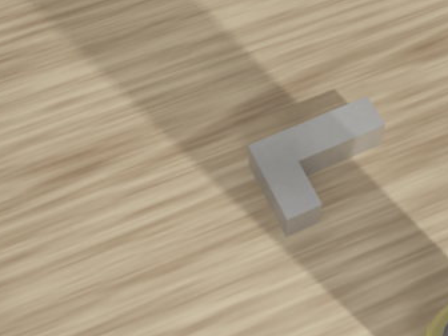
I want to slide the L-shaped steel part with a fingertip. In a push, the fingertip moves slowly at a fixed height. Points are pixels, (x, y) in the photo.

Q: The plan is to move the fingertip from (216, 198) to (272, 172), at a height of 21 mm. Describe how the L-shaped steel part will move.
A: It slides along with almost no turn.
